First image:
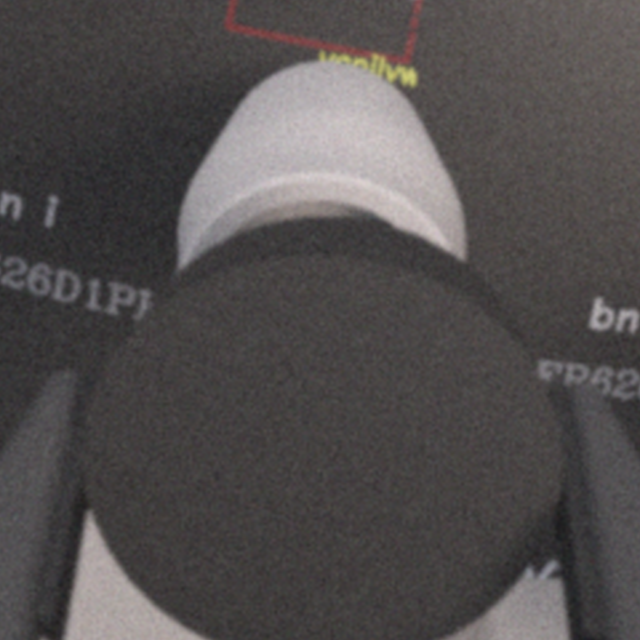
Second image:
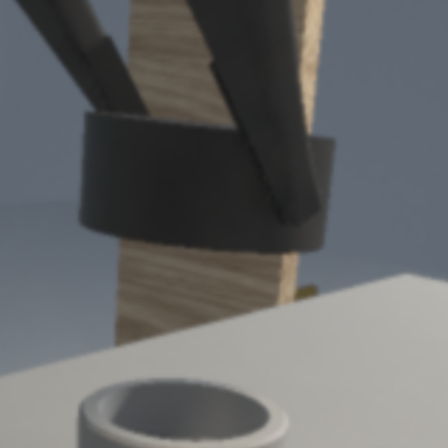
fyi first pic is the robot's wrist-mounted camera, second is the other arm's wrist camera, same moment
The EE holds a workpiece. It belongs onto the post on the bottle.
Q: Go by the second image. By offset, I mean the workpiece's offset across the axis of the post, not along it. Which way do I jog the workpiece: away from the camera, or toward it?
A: away

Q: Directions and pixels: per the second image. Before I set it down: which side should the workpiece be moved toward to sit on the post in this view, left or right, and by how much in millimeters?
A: Left, 1.1 millimeters

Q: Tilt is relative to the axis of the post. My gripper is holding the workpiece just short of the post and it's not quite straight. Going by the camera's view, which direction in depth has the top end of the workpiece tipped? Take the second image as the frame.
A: Away from the camera

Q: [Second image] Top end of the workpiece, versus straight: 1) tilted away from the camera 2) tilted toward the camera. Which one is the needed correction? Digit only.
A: 2

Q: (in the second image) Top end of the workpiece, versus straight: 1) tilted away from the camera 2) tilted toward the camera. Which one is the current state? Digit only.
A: 1
